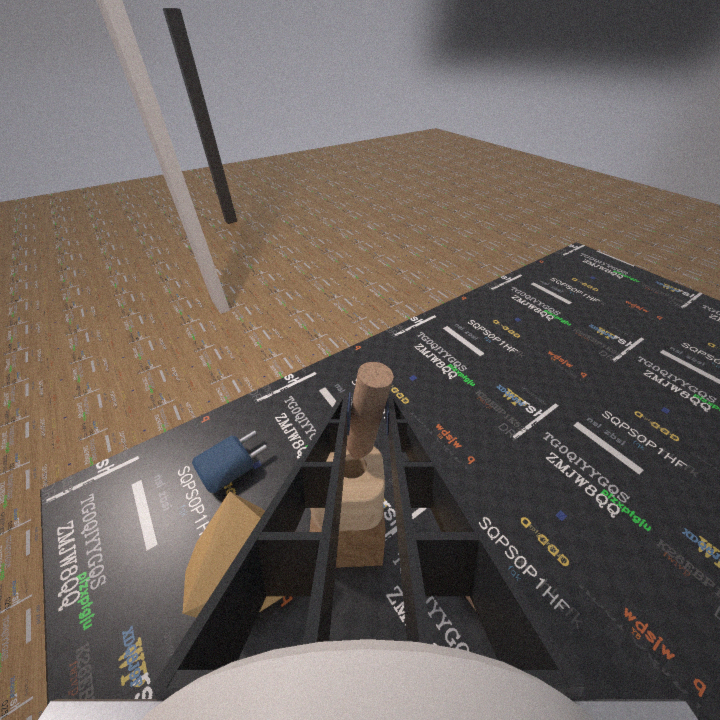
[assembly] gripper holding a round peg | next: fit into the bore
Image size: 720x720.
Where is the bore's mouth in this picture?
(352, 465)
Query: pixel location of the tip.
(357, 452)
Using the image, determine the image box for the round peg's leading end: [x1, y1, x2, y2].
[349, 446, 364, 459]
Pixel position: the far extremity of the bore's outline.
(351, 453)
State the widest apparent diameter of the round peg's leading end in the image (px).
15
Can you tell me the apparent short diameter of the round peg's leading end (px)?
13
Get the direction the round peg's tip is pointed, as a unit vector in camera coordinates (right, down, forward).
[-0.15, 0.71, 0.68]
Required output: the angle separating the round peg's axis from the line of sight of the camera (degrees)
32
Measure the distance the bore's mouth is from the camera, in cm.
21.0 cm
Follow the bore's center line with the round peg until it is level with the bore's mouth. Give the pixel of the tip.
(357, 458)
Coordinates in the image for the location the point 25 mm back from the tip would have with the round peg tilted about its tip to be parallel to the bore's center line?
(356, 423)
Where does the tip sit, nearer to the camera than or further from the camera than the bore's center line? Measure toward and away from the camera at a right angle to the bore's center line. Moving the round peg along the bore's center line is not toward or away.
Further
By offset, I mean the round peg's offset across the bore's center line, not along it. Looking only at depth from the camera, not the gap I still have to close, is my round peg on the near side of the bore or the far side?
It's on the far side.
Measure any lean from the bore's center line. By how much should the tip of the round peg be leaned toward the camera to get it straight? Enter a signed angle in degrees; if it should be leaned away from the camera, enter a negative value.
6°
